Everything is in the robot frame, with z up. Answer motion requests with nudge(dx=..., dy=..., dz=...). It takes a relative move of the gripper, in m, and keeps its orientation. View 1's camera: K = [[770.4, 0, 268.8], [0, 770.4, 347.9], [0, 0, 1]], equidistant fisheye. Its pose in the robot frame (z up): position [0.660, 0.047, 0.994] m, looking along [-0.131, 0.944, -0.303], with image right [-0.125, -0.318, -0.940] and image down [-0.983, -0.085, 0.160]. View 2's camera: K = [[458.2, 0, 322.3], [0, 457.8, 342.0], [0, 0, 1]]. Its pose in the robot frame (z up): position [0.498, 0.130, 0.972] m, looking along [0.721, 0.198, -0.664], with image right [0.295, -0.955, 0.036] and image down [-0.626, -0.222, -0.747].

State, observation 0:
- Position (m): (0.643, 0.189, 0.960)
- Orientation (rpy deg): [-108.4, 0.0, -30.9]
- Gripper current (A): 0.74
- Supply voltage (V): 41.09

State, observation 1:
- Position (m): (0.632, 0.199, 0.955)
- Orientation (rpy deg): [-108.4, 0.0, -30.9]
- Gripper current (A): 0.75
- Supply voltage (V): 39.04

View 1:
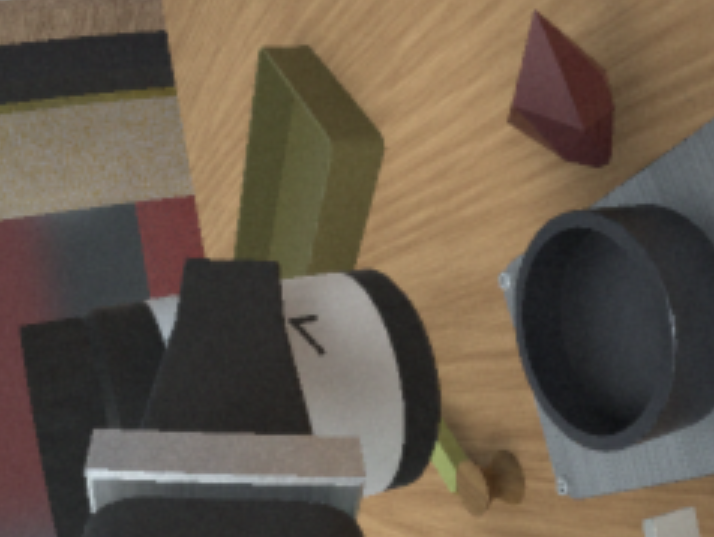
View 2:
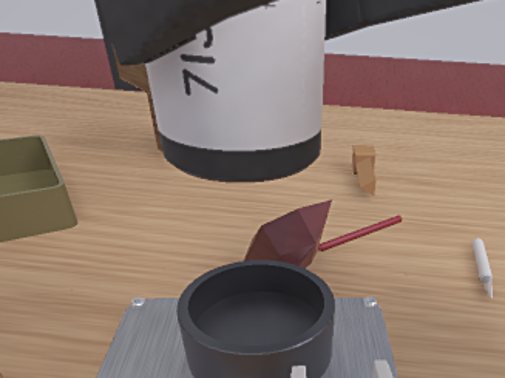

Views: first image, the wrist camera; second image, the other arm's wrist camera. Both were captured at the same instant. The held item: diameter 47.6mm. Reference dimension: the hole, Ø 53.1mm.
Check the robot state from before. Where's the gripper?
(0.632, 0.199, 0.955)

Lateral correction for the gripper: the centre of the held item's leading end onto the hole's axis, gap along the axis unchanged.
nudge(dx=0.001, dy=0.000, dz=0.000)

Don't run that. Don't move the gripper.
nudge(dx=0.000, dy=0.000, dz=0.000)
